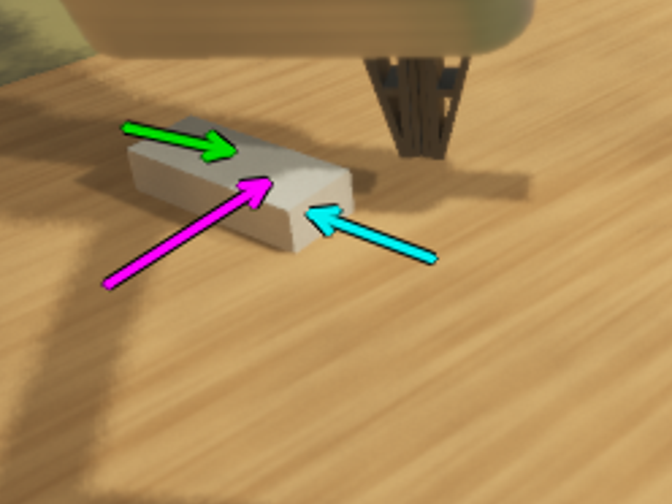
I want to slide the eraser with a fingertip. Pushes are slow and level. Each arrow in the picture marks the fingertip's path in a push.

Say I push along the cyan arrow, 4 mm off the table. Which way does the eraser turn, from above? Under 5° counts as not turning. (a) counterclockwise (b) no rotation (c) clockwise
b
